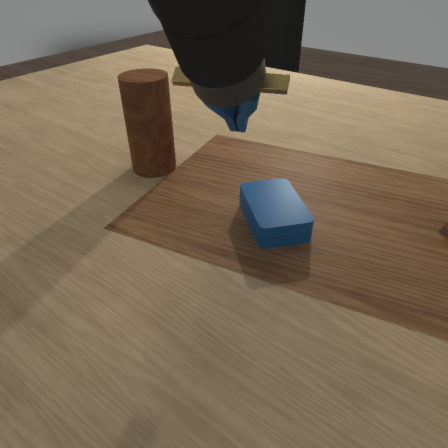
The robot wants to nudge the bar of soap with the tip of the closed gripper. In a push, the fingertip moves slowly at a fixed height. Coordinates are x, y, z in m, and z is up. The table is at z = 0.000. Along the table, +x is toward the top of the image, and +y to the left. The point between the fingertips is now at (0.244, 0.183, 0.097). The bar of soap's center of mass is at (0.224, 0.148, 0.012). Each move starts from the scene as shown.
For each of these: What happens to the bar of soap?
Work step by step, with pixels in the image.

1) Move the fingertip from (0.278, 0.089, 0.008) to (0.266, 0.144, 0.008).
Center of mass: (273, 211)
Path: (322, 185) to (274, 191)
Looking along the push, its line passes 0.040 m right of the center of mass.
Pushing on the right turns it counterclockwise.
Answer: It slides, and turns counterclockwise by about 35° (seen from above).

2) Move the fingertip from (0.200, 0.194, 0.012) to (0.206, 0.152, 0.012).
Center of mass: (273, 211)
Path: (228, 225) to (271, 222)
Looking along the push, its line passes 0.018 m right of the center of mass.
Pushing on the right turns it counterclockwise.
Answer: It slides, and turns counterclockwise by about 25° (seen from above).

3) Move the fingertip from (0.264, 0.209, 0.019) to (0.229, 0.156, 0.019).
Center of mass: (273, 211)
Path: (213, 185) to (266, 202)
The line of the push goes through the center of mass.
The fingertip meets that side 45° from head-on, so it slides along it, and the force ends up left of the center of mass.
That turns it clockwise.
Answer: It slides, and turns clockwise by about 20° (seen from above).

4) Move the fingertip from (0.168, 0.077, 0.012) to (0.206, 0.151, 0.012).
Center of mass: (273, 211)
Path: (362, 247) to (273, 222)
Looking along the push, its line passes 0.017 m left of the center of mass.
Pushing on the left turns it clockwise.
Answer: It slides, and turns clockwise by about 20° (seen from above).

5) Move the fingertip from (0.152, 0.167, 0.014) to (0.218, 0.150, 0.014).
Center of mass: (273, 211)
Path: (260, 258) to (273, 213)
The line of the push goes through the center of mass.
That leaves almost no lever to turn it.
Answer: It slides along with almost no turn.
